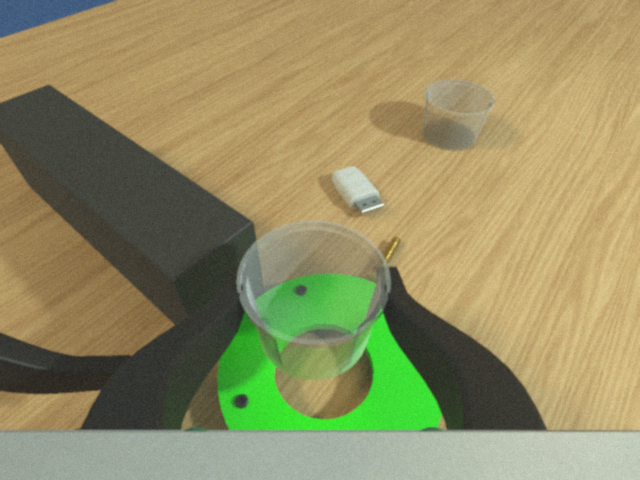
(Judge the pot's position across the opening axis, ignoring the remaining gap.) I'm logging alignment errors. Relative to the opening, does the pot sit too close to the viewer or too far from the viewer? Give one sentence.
It sits too far from the viewer.
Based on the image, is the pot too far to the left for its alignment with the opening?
Yes
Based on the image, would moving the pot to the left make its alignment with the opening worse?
Yes
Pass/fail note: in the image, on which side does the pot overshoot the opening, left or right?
Left
